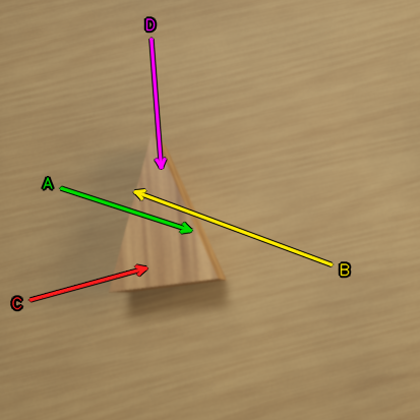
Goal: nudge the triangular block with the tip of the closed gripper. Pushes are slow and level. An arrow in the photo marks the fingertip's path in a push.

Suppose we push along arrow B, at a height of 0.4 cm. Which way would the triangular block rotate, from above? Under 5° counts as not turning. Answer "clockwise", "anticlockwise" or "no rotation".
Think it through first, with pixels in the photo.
The push goes from (331, 264) to (135, 191).
In the photo, it goes mostly left.
The center of mass is at (166, 235). Projected to the push's height, it's at (170, 236).
The push's line passes above the center of mass.
Pushing left, above the center of mass, turns it counterclockwise.
Answer: anticlockwise
